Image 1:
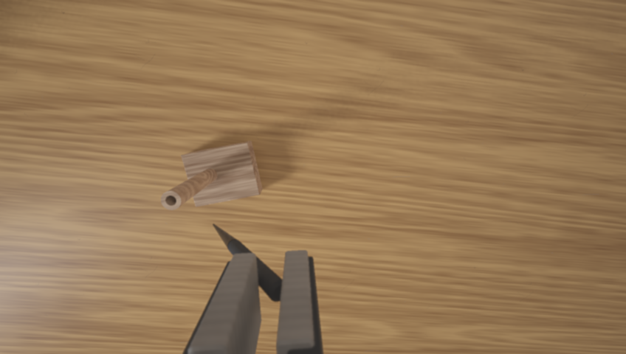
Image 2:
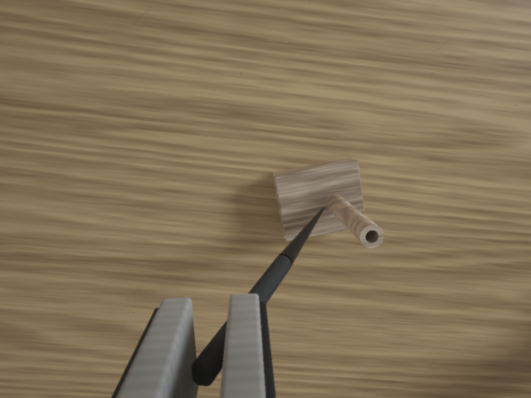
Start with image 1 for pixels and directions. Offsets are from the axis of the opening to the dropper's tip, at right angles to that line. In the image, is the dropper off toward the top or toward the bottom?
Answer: Bottom
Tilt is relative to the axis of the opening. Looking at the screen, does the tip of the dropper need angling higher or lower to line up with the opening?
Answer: Higher
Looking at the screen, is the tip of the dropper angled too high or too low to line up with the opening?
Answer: Too low
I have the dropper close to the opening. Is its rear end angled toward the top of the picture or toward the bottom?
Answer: Top
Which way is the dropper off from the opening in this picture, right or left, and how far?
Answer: Right, 23.8 mm
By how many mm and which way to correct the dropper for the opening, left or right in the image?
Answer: 23.8 mm left
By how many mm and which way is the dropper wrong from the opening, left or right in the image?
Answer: 23.8 mm right
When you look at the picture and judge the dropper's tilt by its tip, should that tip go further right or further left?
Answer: The tip should go further right.
